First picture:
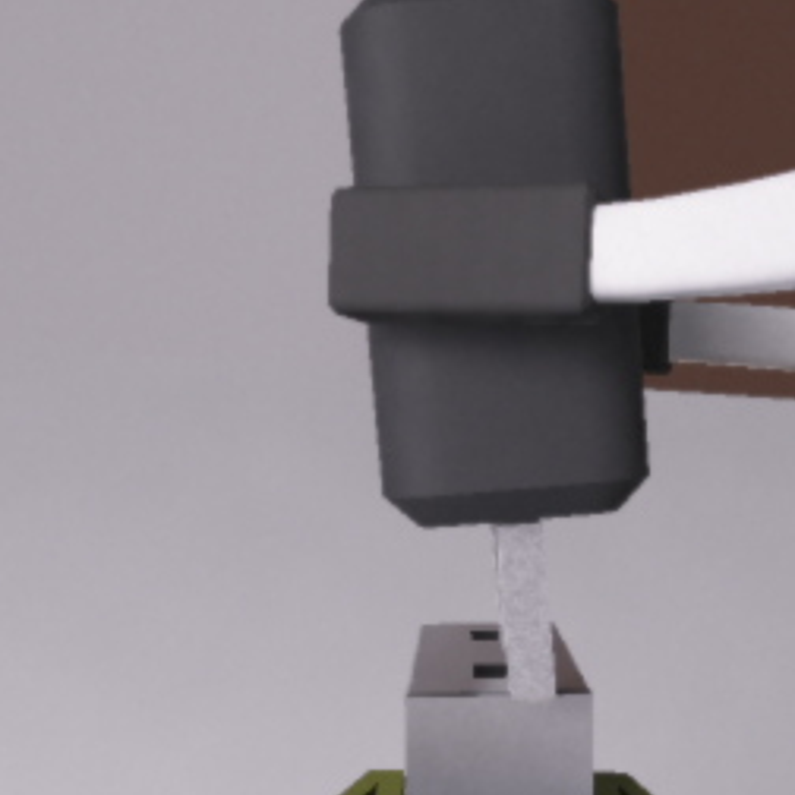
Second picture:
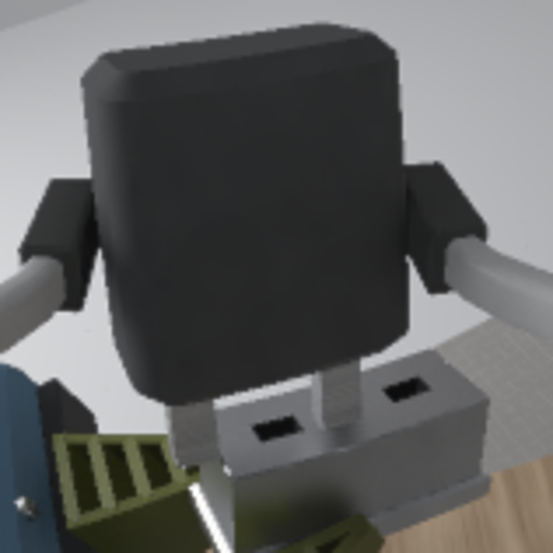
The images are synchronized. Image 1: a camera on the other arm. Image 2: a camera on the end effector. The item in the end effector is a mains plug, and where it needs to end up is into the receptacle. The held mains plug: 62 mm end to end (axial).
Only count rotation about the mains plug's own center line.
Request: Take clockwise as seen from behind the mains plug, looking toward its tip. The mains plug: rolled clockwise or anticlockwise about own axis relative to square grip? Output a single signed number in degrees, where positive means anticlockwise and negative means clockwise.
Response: 17
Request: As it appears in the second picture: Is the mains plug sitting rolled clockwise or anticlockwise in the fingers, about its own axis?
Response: Anticlockwise
